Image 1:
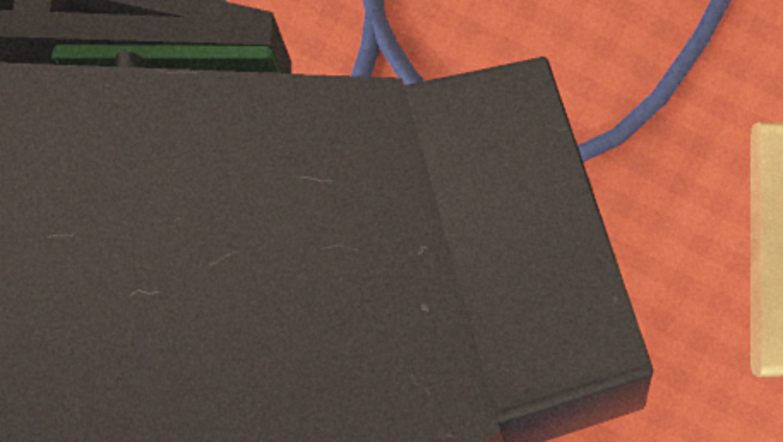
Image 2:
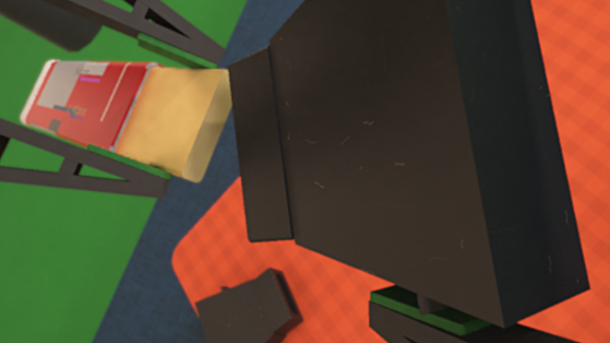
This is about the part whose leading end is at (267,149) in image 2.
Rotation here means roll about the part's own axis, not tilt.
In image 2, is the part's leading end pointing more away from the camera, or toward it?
away

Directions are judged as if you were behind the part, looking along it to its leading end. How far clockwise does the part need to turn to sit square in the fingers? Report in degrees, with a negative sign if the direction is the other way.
-0.2
